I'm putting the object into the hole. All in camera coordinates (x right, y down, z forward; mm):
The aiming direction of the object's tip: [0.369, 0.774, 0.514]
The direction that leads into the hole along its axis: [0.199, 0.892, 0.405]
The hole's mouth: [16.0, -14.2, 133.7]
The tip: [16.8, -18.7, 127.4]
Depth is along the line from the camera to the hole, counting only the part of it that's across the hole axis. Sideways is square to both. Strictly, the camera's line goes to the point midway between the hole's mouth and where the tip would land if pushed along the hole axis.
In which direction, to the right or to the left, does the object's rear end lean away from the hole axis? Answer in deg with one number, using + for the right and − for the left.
-9.7
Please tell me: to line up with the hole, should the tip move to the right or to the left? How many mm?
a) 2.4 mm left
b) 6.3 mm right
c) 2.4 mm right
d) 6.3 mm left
a
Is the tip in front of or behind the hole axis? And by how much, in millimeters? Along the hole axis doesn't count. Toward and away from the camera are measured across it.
in front, 3.6 mm
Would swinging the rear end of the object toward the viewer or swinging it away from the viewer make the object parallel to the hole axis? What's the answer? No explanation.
away
